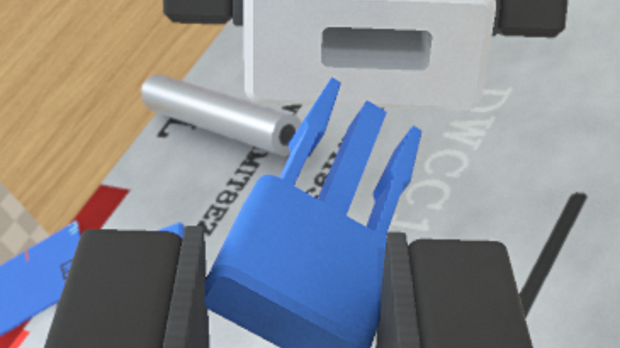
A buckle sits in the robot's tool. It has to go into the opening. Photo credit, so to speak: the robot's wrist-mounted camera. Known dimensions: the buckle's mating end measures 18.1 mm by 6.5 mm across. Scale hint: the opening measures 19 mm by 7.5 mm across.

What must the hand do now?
Tilt the buckle's back end 17° right and 7° closer to the camera, pivoting on its tip. Roll it 25° counterclockwise, as seen from its back end. Shift the buckle 2 mm right and 1 mm closer to the camera. Then slide it straight in.
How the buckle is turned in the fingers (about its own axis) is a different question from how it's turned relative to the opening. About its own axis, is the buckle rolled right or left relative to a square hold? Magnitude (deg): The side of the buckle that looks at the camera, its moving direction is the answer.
23° right
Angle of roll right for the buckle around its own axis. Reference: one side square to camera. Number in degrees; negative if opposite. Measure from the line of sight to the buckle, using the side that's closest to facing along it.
+10
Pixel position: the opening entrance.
(376, 49)
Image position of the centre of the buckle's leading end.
(368, 118)
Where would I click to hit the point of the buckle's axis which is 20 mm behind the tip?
(333, 201)
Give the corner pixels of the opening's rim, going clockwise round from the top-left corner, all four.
(322, 26), (433, 30), (428, 71), (320, 67)
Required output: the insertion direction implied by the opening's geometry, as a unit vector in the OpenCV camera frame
[-0.02, -0.63, 0.78]
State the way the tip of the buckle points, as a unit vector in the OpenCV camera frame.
[0.26, -0.71, 0.66]
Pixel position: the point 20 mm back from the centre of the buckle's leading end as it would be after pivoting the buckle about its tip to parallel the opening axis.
(374, 187)
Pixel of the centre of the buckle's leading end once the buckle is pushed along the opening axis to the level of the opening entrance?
(362, 53)
